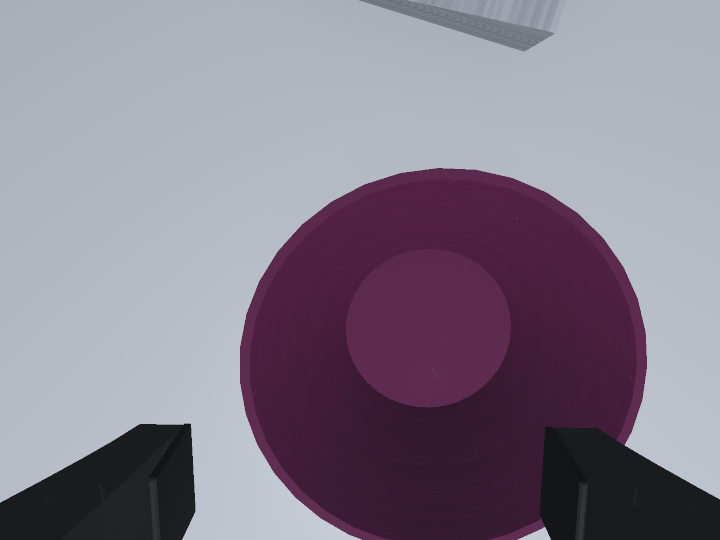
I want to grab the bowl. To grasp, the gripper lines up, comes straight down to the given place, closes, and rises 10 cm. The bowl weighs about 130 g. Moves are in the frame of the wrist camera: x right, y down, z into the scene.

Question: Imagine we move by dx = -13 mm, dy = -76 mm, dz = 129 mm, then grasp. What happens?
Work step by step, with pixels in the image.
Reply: Open fingertips: (250, 154) and (405, 155)
Their height above the table: 24 mm
Way in: a finger hits the bowl at (411, 181).
Answer: A finger hits the bowl on the way in.

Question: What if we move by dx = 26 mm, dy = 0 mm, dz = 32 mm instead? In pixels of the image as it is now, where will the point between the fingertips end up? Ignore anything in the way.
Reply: (487, 422)

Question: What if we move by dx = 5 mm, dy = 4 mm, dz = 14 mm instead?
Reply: (391, 465)

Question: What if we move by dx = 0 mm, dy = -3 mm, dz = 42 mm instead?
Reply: (365, 401)

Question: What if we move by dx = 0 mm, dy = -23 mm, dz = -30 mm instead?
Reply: (370, 359)

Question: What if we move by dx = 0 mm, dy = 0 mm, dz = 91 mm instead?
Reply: (363, 376)

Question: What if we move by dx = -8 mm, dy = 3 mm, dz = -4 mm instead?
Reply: (318, 492)
